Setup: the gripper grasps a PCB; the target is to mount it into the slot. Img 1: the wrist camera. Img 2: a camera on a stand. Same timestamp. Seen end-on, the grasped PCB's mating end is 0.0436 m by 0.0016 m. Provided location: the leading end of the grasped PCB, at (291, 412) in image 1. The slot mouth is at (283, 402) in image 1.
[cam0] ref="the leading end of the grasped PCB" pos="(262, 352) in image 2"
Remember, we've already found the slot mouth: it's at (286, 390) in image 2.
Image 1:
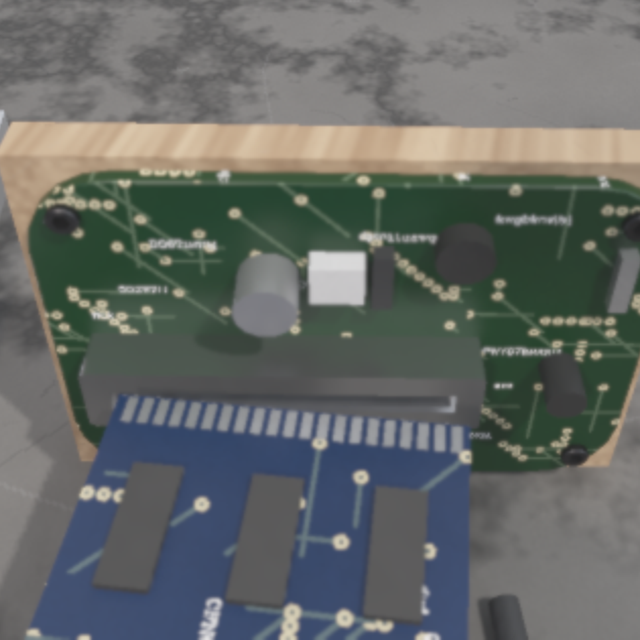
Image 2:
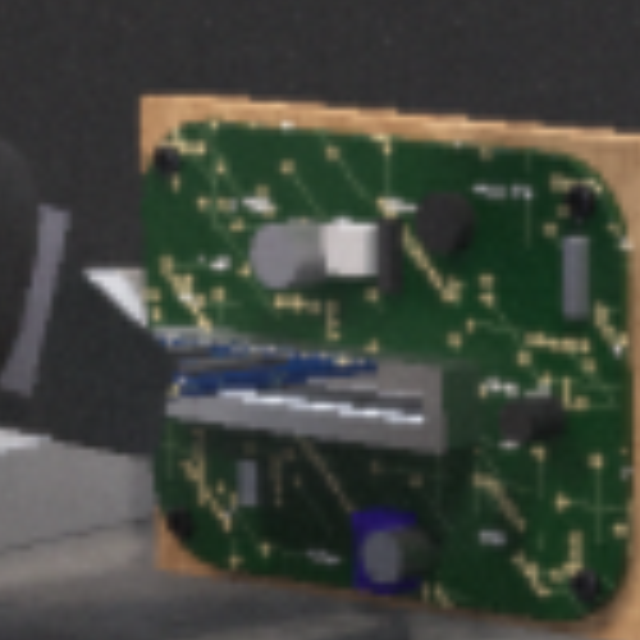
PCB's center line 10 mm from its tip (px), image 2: (198, 360)
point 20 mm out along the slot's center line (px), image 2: (171, 409)
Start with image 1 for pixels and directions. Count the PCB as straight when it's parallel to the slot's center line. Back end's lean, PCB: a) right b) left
b
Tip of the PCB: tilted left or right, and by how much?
Right by 6.6°
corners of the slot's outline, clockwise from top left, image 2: (159, 364), (418, 398), (418, 417), (160, 383)
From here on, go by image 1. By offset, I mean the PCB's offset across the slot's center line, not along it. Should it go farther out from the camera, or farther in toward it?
Farther out from the camera, 5.6 mm.
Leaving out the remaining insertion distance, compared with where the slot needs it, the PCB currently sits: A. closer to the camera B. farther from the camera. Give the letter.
A
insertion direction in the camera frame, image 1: [0.00, -0.61, 0.79]
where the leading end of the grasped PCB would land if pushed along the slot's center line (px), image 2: (293, 348)
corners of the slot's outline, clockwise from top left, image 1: (114, 395), (452, 398), (450, 410), (116, 406)
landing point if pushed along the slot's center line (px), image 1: (293, 376)
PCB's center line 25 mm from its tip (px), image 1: (251, 617)
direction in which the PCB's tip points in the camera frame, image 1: [0.12, -0.60, 0.79]
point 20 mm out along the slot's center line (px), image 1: (273, 547)
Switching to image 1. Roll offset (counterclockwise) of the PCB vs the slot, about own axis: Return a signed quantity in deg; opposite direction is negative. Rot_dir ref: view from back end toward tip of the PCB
1.5
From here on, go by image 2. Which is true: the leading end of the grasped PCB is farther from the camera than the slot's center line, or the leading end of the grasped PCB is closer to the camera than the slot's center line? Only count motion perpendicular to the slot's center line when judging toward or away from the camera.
closer
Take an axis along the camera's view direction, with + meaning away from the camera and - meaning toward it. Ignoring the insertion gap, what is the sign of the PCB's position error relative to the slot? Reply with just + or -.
-
